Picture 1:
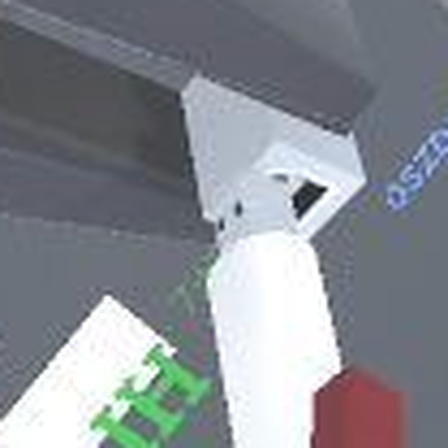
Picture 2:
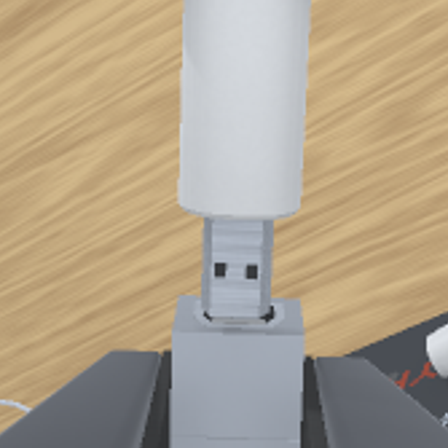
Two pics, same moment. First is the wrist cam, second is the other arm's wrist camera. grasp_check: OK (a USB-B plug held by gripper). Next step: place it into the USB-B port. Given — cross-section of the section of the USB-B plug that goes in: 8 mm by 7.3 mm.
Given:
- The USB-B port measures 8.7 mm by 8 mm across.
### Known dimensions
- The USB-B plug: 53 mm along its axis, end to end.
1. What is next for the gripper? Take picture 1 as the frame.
Shift the USB-B plug 4.7 mm right and 5.3 mm farther from the camera. Then push it straight in.
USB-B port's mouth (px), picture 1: (285, 199)
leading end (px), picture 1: (246, 194)
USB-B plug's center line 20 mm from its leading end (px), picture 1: (271, 319)
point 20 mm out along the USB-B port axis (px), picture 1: (312, 319)
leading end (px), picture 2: (235, 309)
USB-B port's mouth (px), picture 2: (238, 314)
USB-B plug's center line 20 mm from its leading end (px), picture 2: (241, 139)
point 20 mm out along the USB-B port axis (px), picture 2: (243, 152)
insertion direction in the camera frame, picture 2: [-0.02, 0.96, 0.26]
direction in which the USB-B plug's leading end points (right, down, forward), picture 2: [-0.03, 0.96, 0.26]
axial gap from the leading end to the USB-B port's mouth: 2.8 mm
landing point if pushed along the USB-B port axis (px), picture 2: (234, 332)
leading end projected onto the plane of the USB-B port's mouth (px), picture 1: (242, 178)

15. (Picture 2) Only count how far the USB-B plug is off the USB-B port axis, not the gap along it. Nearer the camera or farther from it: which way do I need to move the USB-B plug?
Farther from it.

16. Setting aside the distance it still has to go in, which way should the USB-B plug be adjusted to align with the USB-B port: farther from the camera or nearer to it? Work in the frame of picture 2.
Farther
